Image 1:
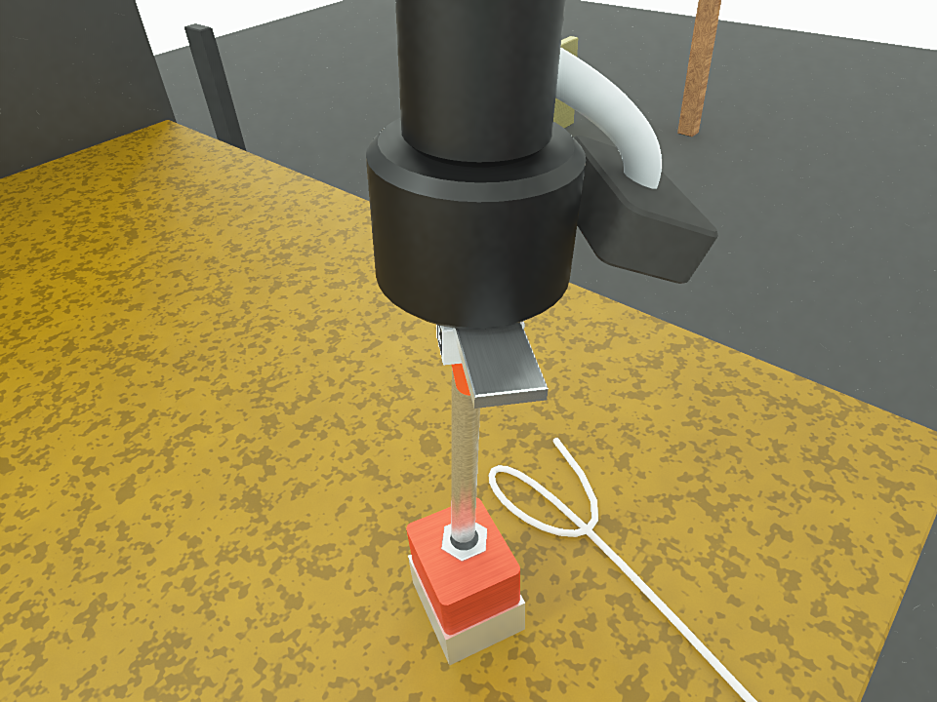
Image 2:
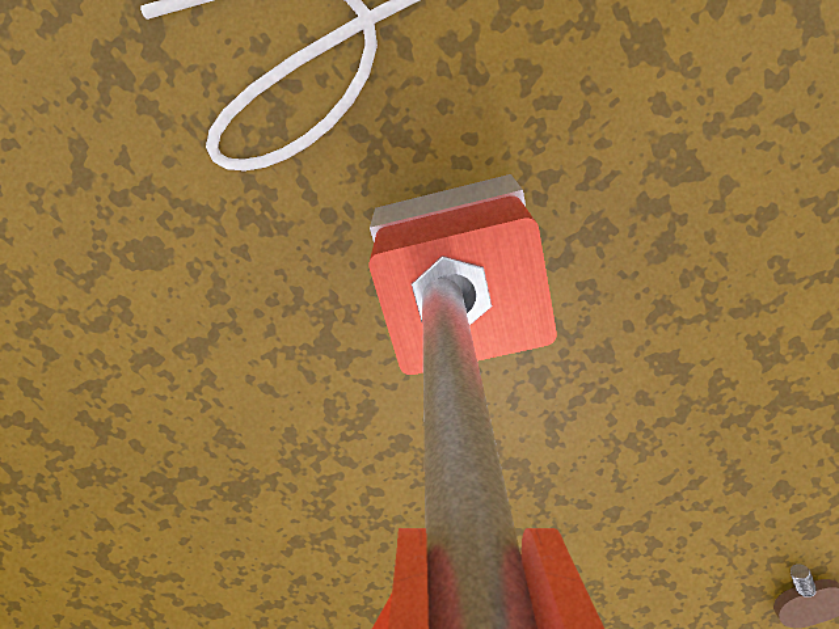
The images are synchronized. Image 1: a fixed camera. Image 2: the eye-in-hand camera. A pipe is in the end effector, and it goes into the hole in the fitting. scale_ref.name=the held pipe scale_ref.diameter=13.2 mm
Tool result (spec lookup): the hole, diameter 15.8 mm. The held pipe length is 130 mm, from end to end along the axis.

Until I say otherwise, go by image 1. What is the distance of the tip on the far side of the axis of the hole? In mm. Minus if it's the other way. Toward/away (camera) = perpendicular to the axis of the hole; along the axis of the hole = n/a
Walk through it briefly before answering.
Image 1: tip at (463, 532), hole at (464, 537)
Image 2: tip at (442, 297), hole at (452, 296)
Let g be the gap along the axis, d the offset away from image 1's camera, and s the offset to the right in image 1
s ≈ -0.5 mm
In image 1 it looks 2.9 mm out along the axis: 0.56 g + 0.83 d = 2.9
In image 2 it looks -3.2 mm across the axis (right is positive): -0.97 d + 0.24 s = -3.2
Solving: g = 0.5 mm, d = 3.2 mm
Answer: 3.2
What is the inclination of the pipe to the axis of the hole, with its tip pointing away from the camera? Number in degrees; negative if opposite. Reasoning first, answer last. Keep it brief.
If it were straight, the pipe would be seen about 35° from end-on
It's seen about 35° from end-on
Its tail end leans 35 - 35 = 0°
Answer: 0
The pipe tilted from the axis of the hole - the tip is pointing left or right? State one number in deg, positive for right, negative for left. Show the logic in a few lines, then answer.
Tip at (463, 532)
50 mm back along its center line: (464, 472)
If it were straight, that would be at (457, 473)
The difference has a component of 6.9 px right
At about 1.99 px/mm, that's 6.9 / 1.99 = 3.5 mm
Its tail end leans asin(3.5 / 50) = 4° that way, so its tip points left
Answer: -4
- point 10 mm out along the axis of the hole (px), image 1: (463, 527)
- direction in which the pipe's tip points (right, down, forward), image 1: [-0.02, 0.77, 0.64]
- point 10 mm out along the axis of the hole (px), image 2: (453, 308)
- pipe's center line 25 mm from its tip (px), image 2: (445, 326)
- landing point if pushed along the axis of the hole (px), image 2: (442, 296)
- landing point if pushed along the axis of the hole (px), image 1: (463, 533)
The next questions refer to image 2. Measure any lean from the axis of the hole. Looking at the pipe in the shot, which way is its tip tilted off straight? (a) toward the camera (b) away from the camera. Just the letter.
b
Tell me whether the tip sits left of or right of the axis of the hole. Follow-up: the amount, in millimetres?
3.2 mm left
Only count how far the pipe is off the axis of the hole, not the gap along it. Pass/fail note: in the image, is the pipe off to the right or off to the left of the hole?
Off to the left
